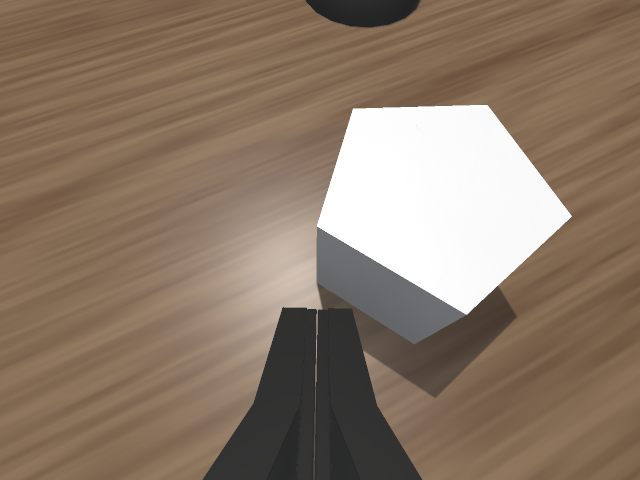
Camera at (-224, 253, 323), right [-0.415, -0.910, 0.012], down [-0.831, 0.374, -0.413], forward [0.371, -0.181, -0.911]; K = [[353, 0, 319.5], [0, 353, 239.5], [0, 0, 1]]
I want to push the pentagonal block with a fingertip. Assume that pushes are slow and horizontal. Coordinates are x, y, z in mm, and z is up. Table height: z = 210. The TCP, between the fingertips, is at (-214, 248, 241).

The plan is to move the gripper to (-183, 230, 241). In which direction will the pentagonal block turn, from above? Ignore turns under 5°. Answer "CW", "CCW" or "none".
CW

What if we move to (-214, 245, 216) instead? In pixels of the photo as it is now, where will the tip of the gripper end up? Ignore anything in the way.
(328, 352)

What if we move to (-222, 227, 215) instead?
(394, 349)

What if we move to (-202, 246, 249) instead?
(304, 282)

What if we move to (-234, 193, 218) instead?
(518, 341)

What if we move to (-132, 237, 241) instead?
(244, 86)

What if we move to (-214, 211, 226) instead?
(436, 297)

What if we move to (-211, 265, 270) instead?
(201, 349)
